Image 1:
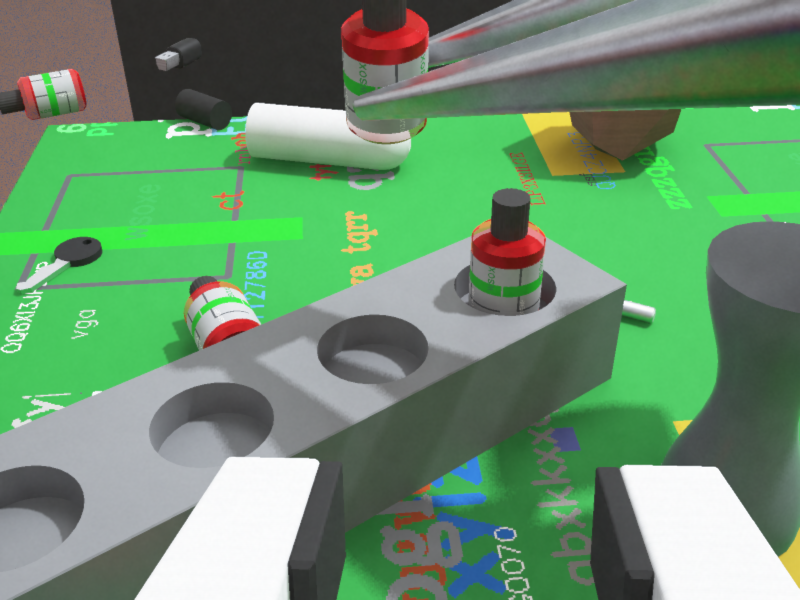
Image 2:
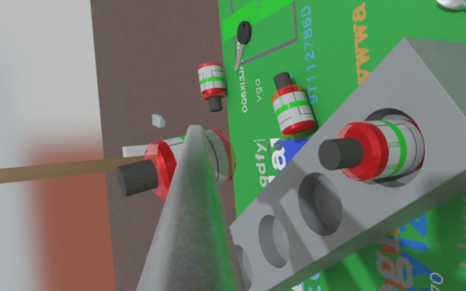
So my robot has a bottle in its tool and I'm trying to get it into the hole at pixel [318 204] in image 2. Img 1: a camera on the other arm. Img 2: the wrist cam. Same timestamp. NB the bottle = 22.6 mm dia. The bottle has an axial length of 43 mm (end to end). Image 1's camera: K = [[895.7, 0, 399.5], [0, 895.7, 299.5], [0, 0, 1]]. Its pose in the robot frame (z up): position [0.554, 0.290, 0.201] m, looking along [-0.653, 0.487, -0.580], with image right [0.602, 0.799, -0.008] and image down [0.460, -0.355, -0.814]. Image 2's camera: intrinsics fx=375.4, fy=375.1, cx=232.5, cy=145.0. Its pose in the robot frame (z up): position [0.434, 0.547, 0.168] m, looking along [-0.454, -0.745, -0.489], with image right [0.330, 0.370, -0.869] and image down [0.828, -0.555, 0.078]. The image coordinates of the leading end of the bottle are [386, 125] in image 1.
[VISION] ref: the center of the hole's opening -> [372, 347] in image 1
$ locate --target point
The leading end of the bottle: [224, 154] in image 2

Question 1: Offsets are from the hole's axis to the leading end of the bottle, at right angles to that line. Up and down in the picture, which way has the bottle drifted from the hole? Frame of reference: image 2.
Up
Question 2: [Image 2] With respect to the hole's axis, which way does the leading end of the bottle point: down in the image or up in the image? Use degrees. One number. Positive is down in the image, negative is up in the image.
-8
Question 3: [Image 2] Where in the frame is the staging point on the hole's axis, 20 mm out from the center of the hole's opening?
[287, 210]
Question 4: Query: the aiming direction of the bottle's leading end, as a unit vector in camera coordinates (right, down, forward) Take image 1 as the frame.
[0.01, 0.73, 0.69]
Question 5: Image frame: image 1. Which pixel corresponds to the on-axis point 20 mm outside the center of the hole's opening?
[370, 290]
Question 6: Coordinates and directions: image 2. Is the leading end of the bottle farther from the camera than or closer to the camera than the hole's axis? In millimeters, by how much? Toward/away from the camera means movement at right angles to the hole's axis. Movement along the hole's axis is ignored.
closer, 11.4 mm
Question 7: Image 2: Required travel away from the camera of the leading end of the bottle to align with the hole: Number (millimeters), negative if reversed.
+11.4
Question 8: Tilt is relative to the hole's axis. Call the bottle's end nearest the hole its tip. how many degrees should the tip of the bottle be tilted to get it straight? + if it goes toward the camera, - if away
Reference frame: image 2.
-2°
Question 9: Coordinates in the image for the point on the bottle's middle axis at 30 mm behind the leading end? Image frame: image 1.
[384, 26]
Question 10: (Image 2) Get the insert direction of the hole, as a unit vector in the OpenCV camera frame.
[0.87, -0.08, 0.49]
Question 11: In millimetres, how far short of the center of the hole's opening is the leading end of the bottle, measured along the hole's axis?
55.3 mm
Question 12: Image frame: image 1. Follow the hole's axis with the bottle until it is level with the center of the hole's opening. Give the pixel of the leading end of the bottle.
[389, 287]
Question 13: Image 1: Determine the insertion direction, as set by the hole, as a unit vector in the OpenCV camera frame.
[0.01, 0.81, 0.58]
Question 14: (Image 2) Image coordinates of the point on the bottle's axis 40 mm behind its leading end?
[130, 179]
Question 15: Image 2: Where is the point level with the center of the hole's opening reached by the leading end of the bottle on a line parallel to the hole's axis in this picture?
[323, 144]
